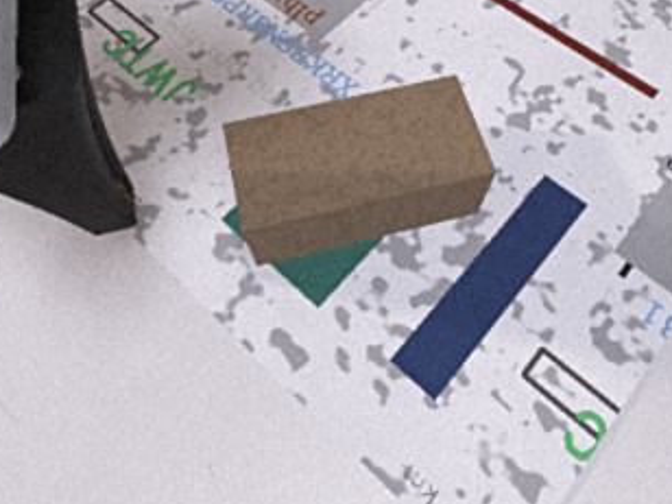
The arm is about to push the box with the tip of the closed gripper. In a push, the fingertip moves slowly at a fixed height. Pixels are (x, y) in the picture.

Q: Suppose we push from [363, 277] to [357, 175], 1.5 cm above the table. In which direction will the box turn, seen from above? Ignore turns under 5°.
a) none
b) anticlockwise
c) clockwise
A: a
